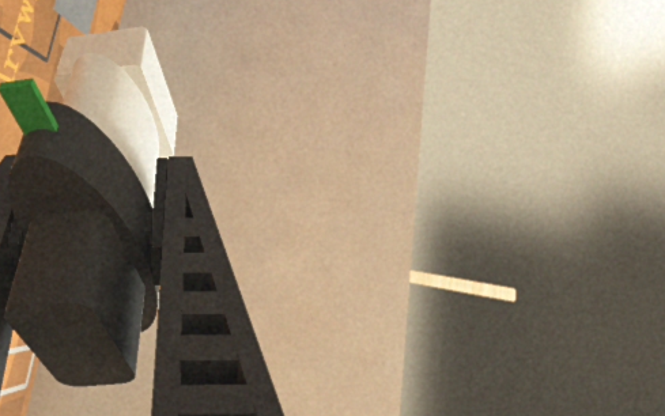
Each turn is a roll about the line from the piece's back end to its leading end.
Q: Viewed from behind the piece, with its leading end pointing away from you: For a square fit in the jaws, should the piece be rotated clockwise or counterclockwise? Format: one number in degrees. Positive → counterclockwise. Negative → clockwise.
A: -13
